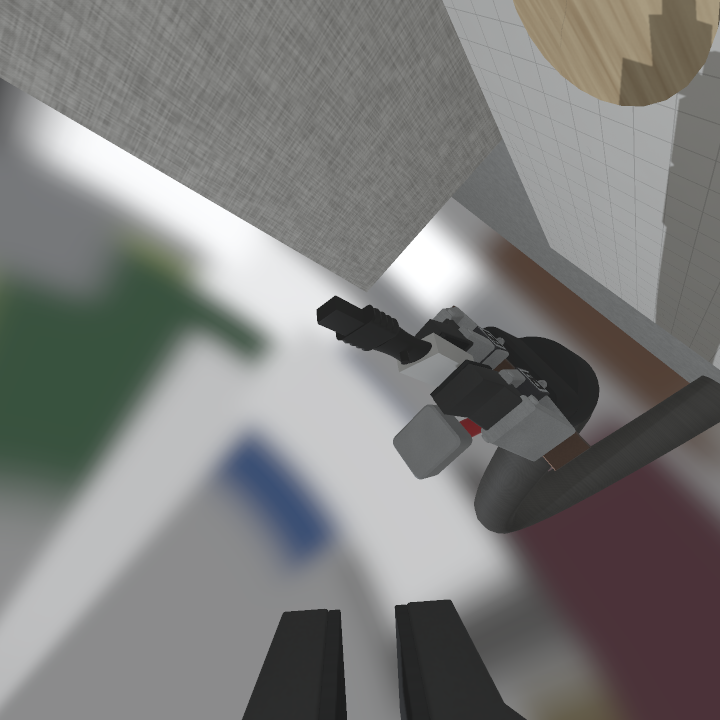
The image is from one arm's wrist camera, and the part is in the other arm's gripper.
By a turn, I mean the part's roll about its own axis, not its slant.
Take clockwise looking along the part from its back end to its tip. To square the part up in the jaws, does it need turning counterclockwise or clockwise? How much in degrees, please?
20 deg clockwise

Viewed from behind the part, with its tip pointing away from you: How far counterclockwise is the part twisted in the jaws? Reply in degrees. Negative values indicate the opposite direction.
20

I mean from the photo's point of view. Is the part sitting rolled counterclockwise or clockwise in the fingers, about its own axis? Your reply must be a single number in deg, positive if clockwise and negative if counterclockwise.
20
